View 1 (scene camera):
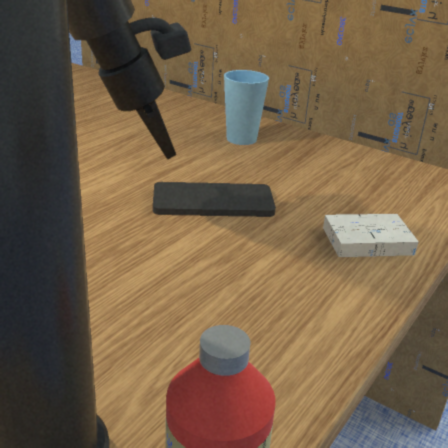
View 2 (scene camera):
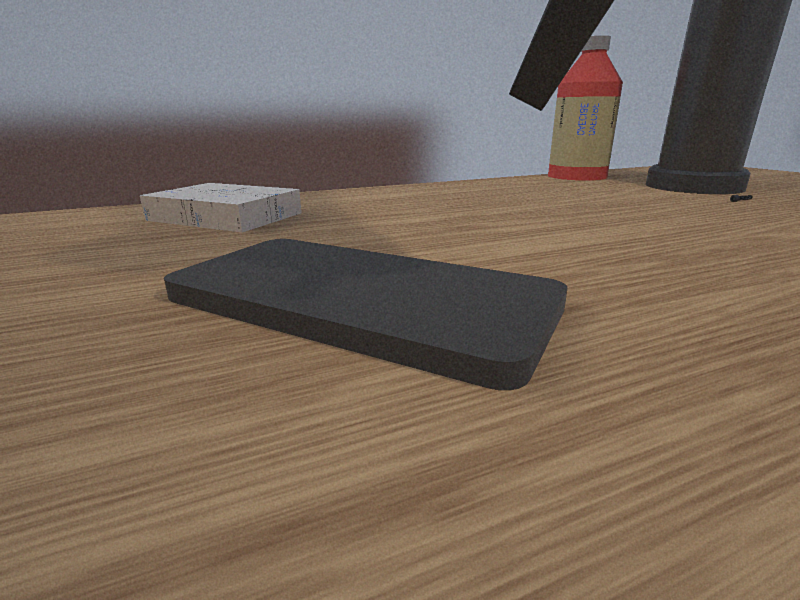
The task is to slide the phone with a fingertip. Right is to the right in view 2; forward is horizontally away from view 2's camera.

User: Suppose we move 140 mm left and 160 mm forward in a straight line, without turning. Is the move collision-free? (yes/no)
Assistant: yes
